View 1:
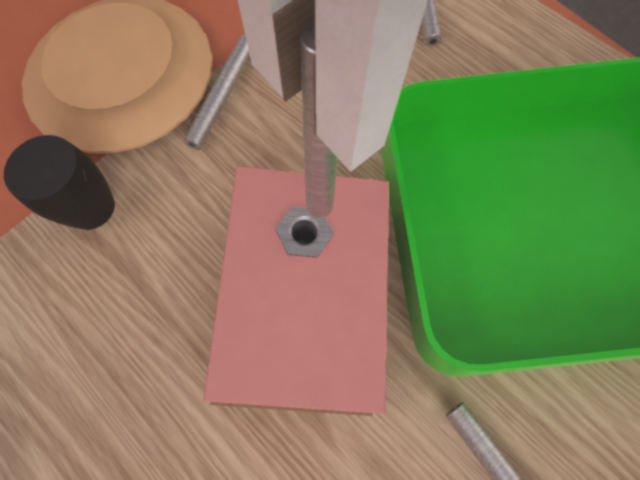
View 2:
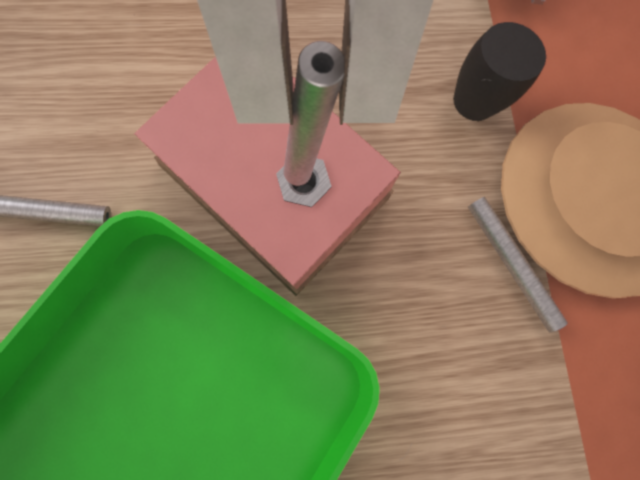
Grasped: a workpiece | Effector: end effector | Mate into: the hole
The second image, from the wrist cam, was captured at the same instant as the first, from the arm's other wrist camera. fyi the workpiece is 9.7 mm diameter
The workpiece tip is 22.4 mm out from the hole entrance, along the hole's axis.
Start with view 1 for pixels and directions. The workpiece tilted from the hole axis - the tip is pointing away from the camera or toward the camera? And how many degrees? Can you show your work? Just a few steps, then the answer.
Tip at [319, 205]
30 mm back along its center line: [321, 154]
If it were straight, that would be at [329, 162]
The difference has a component of 6.3 px away from the camera
At about 3.14 px/mm, that's 6.3 / 3.14 = 2.0 mm
Its rear end leans asin(2.0 / 30) = 4° that way, so its tip points toward the camera
So: 4° toward
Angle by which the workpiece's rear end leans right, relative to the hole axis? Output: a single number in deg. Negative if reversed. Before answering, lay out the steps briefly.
Tip at [319, 205]
30 mm back along its center line: [321, 154]
If it were straight, that would be at [329, 162]
The difference has a component of 9.7 px left
At about 3.58 px/mm, that's 9.7 / 3.58 = 2.7 mm
Its rear end leans asin(2.7 / 30) = 5° that way, so its tip points right
So: -5
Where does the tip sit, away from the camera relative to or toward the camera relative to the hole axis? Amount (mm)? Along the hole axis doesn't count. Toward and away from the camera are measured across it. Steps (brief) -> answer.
View 1: tip at [319, 205], hole at [304, 231]
View 2: tip at [297, 171], hole at [303, 179]
Let g be the gap along the axis, d the offset away from view 1's camera, and s the offset to the right in view 1
s ≈ 3.5 mm
In view 1 it looks 9.5 mm out along the axis: 0.35 g + 0.93 d - 0.03 s = 9.5
In view 2 it looks 3.0 mm out along the axis: 0.28 g - 0.8 d - 0.54 s = 3.0
Solving: g = 22.6 mm, d = 1.8 mm
So: 1.8 mm away
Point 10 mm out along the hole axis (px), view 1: [306, 221]
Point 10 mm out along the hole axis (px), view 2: [302, 172]
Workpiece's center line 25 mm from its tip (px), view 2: [303, 146]
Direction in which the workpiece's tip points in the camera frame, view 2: [-0.12, 0.16, 0.98]
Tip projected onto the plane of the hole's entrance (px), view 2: [299, 188]
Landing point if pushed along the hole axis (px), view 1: [314, 228]
